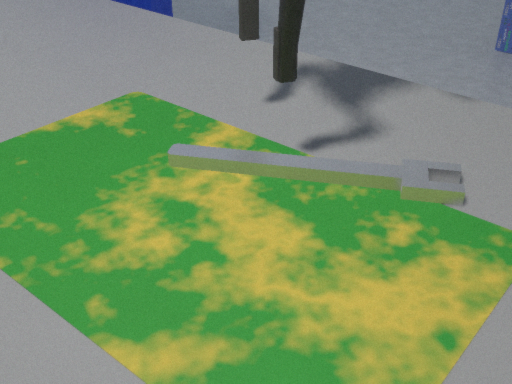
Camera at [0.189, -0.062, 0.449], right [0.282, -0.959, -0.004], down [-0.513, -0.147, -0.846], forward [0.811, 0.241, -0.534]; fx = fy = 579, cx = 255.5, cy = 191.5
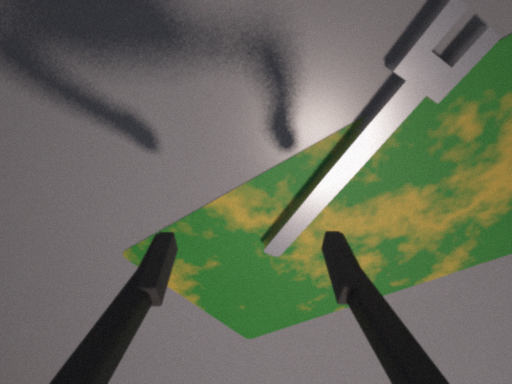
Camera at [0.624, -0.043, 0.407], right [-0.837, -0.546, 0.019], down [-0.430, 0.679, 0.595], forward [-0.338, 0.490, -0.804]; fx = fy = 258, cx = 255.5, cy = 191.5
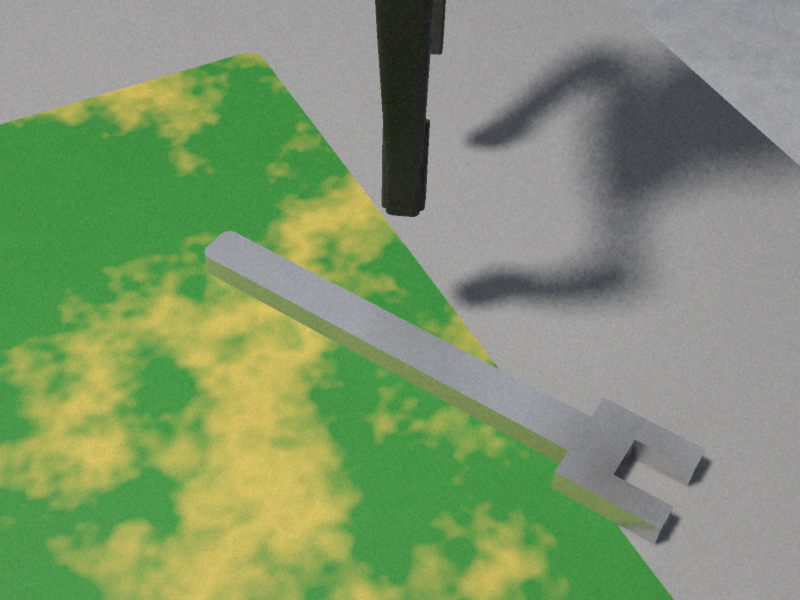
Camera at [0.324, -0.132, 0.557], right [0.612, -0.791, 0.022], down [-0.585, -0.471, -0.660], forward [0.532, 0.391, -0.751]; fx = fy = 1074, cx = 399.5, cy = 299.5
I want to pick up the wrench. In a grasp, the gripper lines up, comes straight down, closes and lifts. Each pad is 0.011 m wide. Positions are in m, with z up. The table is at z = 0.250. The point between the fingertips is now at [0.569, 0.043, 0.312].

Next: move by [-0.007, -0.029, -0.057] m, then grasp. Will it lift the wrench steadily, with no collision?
No.
